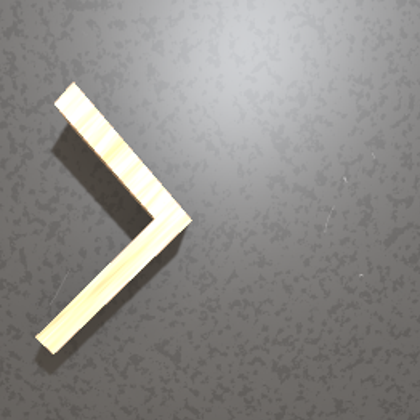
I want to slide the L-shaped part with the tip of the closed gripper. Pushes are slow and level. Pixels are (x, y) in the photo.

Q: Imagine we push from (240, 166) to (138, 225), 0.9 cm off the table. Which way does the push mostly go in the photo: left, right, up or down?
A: left

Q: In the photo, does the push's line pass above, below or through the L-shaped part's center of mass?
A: Through it

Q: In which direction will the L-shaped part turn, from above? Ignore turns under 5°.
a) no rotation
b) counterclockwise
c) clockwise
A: a
